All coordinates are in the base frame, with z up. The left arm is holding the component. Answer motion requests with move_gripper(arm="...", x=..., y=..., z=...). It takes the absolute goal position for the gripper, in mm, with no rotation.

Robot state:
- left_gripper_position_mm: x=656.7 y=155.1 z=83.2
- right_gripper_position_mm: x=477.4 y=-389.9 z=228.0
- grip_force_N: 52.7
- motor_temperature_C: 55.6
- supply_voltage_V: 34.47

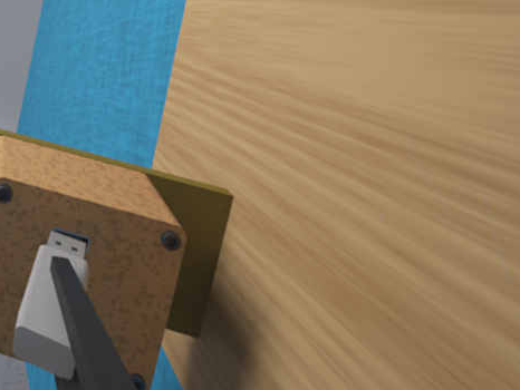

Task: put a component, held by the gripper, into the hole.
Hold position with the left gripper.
move_gripper(arm="left", x=656.7, y=155.1, z=83.2)
